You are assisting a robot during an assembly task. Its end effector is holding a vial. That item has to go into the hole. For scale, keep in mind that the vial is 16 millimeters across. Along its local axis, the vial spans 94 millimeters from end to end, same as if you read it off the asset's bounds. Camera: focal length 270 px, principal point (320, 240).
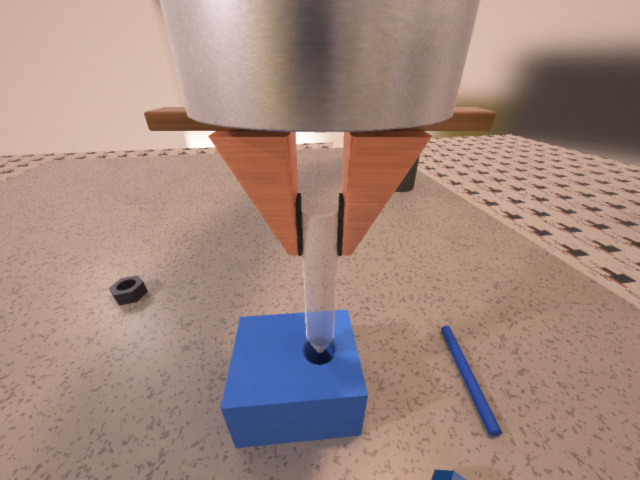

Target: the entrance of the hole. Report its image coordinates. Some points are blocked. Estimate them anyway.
(319, 349)
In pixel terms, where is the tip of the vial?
(320, 350)
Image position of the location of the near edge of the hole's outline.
(319, 363)
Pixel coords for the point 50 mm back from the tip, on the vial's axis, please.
(320, 287)
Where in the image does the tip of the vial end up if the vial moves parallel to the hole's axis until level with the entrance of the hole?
(320, 351)
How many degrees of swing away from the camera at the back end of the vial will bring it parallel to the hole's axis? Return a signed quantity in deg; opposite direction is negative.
0.3
